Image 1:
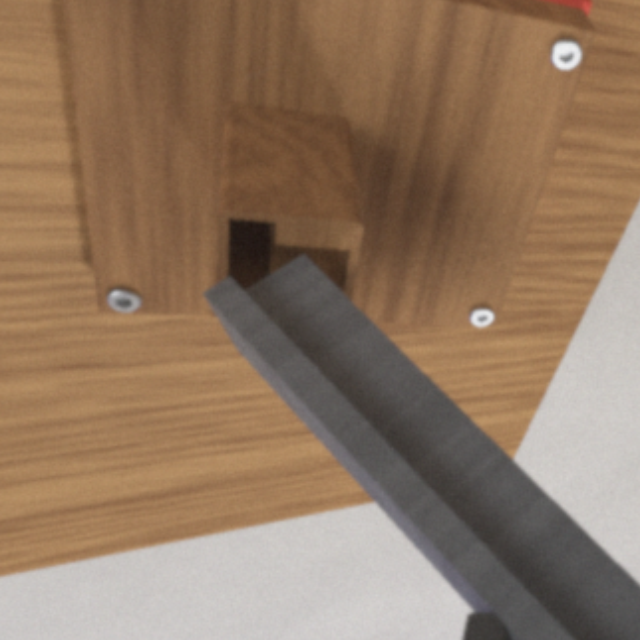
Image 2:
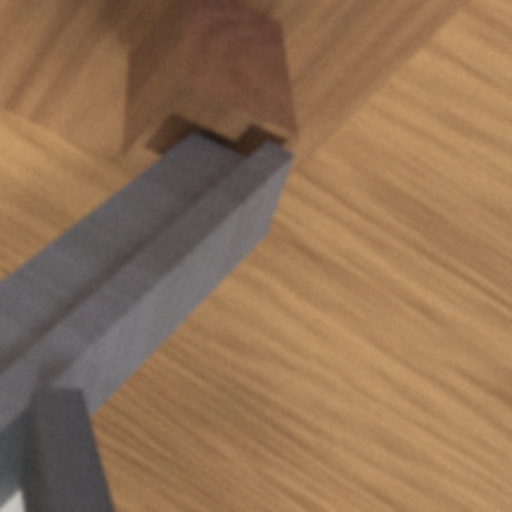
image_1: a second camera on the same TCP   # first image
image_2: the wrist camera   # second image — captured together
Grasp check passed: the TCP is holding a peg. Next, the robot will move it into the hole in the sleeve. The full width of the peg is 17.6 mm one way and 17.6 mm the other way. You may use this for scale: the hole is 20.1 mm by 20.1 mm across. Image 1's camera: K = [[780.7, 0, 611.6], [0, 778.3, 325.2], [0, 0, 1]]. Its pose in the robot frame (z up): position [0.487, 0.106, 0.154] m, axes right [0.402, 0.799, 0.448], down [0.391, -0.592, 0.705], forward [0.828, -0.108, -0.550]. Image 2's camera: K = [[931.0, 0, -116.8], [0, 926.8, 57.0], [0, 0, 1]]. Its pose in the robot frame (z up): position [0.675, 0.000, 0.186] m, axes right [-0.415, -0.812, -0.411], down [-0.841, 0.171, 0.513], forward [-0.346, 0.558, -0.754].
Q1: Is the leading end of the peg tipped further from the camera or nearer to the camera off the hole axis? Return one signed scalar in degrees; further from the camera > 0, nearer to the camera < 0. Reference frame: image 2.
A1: 18

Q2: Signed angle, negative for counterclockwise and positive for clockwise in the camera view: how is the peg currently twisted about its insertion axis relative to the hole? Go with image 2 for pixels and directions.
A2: -21°

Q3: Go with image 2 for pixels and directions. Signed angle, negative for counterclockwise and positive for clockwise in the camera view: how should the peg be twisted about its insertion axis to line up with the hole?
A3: 21°

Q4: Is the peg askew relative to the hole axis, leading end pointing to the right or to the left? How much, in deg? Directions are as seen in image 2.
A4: right, 27 deg

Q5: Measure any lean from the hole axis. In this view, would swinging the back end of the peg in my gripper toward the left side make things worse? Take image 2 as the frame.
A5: Yes

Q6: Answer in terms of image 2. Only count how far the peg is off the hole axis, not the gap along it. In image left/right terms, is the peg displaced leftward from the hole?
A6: No

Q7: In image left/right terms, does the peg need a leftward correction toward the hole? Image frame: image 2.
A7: Yes
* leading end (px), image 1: (266, 294)
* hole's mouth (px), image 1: (289, 267)
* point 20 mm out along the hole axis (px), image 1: (290, 347)
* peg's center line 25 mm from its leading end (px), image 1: (352, 384)
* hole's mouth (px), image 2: (206, 152)
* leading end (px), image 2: (232, 172)
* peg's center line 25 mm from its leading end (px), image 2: (163, 233)
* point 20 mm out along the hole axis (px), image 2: (209, 232)
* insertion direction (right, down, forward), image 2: [0.24, -0.60, 0.76]
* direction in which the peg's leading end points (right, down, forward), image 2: [0.69, -0.31, 0.65]
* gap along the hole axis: 5.2 mm
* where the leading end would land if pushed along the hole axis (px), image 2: (231, 152)
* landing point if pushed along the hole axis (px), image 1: (266, 274)
